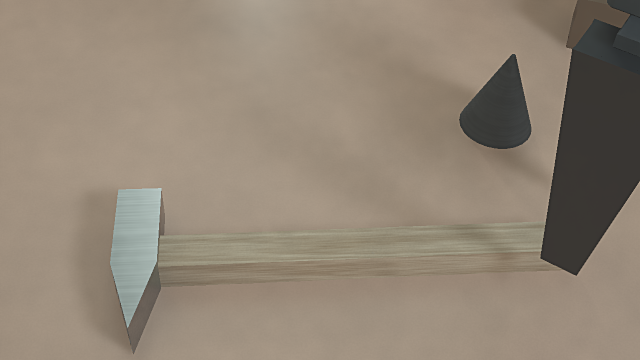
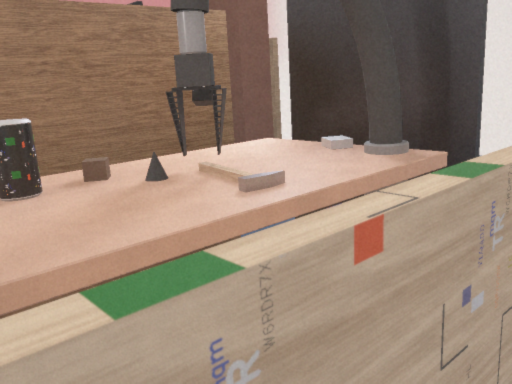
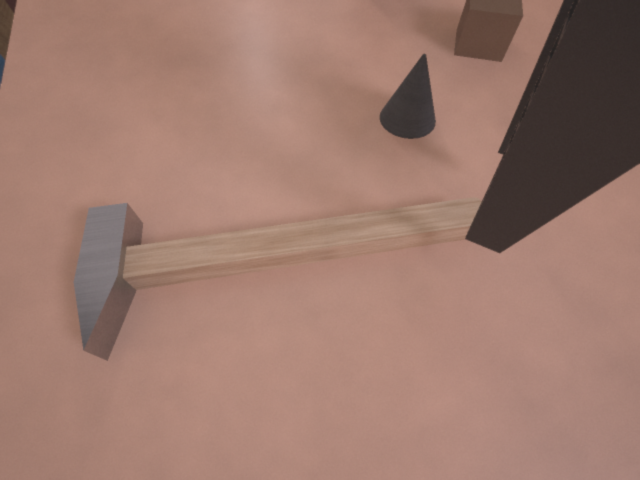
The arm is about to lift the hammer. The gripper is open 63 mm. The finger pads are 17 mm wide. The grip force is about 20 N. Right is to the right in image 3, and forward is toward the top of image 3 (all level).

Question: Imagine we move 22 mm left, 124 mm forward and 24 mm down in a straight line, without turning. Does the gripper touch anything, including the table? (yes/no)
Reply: yes
